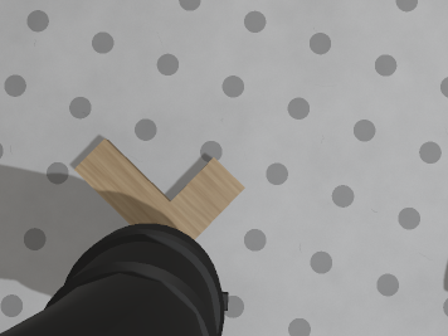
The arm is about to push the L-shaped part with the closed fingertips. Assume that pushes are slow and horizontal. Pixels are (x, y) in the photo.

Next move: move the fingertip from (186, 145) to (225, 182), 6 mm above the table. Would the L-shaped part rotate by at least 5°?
Yes
